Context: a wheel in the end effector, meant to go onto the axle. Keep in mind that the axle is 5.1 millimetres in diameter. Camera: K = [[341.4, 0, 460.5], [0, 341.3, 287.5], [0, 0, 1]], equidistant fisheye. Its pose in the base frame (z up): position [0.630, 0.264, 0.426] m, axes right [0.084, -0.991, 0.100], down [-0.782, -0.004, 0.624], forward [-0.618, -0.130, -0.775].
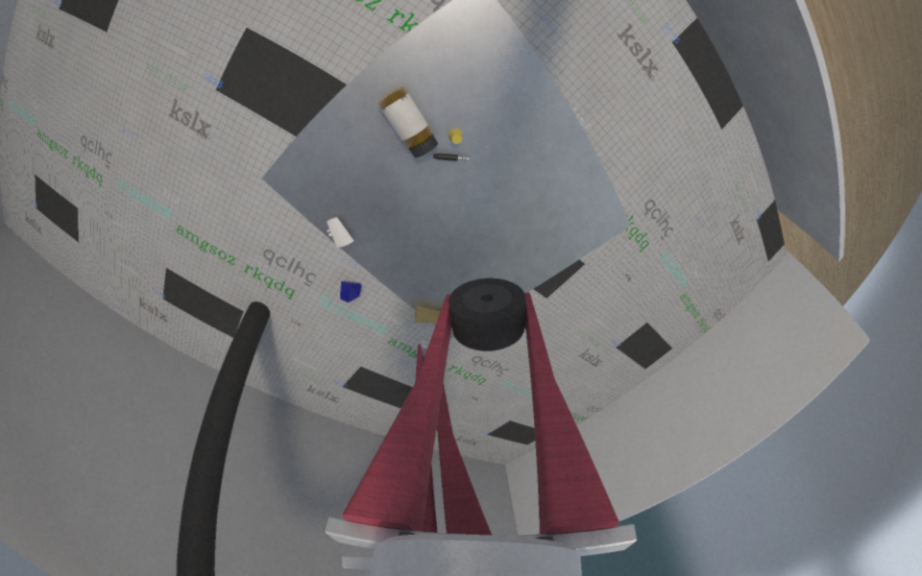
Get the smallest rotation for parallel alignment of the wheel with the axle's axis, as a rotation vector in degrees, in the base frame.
[2, -17, -3]

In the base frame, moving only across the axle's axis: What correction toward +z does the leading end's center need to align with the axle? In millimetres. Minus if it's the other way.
-2

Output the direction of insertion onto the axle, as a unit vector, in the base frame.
[-0.98, -0.12, -0.17]

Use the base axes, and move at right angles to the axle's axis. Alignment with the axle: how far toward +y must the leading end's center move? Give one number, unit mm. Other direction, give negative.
+34

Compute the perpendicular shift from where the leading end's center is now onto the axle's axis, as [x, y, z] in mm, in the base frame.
[-3.7, 34.4, -2.2]

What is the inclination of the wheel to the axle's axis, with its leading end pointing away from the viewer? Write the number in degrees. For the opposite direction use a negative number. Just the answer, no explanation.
-17

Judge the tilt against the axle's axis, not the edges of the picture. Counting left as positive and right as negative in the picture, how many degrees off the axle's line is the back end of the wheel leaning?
3°

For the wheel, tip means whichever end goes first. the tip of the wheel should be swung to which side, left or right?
left

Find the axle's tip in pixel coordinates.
[425, 343]

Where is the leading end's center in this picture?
[488, 327]

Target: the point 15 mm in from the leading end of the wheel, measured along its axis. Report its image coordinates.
[487, 304]

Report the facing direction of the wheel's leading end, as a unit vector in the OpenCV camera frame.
[0.09, 0.84, 0.53]

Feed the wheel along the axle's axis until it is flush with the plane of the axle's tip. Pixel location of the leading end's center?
[487, 340]
